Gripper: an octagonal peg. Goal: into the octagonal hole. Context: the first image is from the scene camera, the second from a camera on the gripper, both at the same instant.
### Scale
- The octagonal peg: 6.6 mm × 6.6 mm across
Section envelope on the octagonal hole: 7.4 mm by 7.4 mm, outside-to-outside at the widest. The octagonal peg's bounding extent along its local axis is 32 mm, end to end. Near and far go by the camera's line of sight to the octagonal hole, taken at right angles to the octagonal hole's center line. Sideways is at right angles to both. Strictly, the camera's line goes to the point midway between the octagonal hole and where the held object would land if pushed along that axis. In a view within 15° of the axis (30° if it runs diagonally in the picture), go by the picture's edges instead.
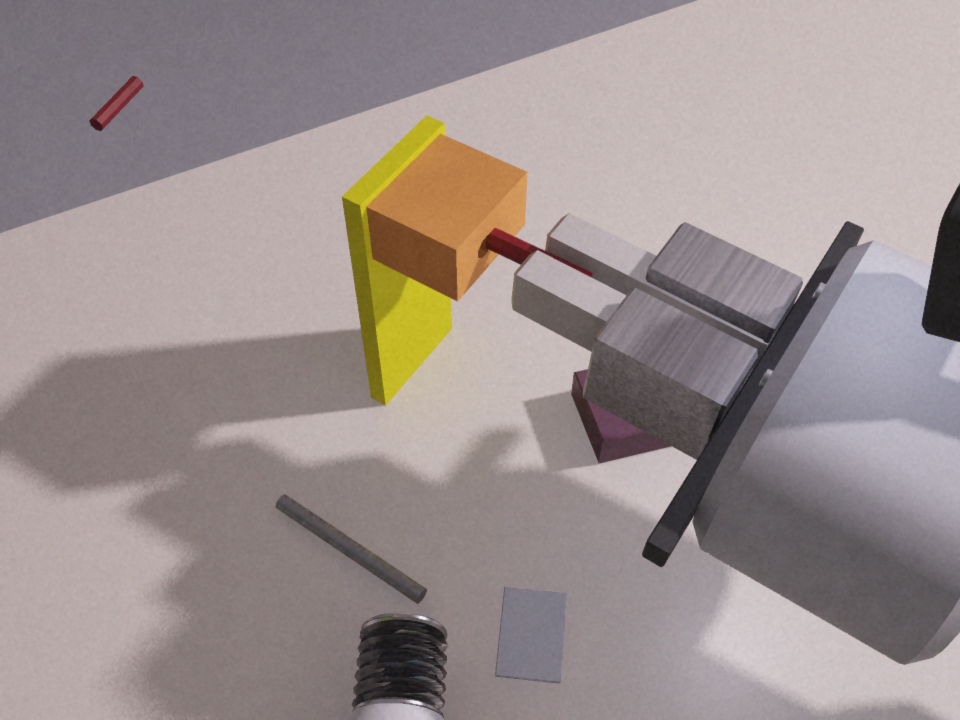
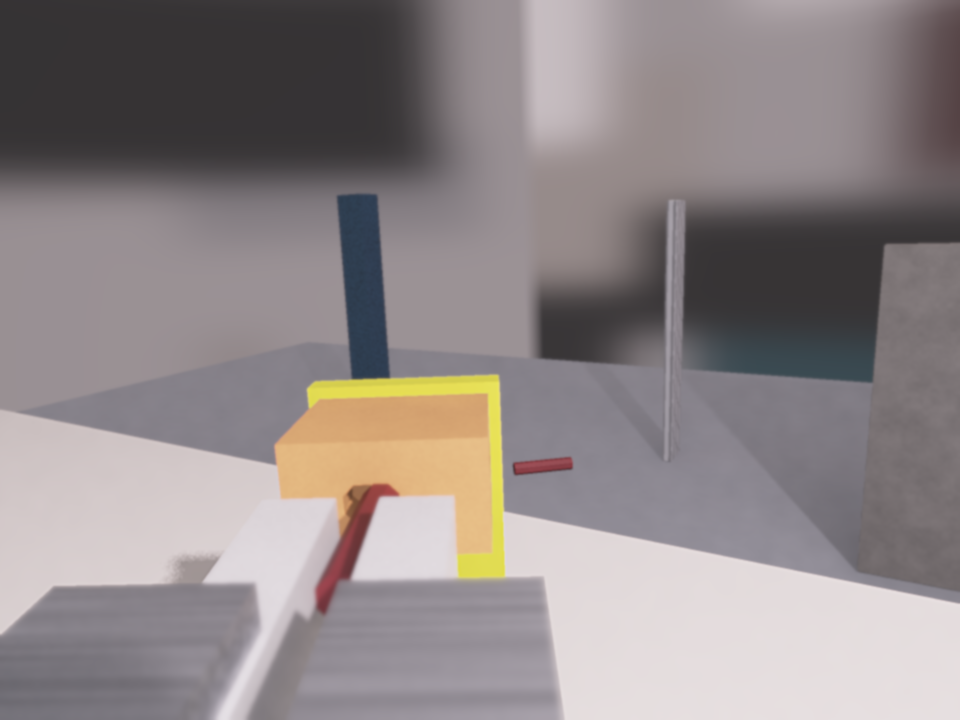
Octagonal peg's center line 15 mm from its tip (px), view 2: [365, 538]
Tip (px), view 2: [381, 500]
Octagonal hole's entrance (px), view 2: [363, 504]

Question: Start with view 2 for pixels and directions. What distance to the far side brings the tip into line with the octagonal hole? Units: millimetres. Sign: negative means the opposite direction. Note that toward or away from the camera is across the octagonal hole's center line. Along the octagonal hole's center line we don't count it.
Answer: 2.1

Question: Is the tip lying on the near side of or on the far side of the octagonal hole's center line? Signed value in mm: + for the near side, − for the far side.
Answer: 2.1
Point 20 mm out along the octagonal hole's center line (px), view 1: [543, 274]
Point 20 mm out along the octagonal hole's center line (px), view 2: [339, 560]

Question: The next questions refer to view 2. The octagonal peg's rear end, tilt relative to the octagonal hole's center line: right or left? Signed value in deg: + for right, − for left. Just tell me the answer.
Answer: -1
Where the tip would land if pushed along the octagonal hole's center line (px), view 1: [491, 238]
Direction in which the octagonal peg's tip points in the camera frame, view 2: [0.02, -0.19, 0.98]
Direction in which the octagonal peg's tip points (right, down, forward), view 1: [-0.83, -0.44, 0.35]
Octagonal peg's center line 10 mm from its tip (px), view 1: [520, 251]
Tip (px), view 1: [492, 238]
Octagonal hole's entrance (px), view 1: [485, 246]
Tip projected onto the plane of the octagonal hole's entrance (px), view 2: [381, 500]
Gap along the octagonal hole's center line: 0.2 mm
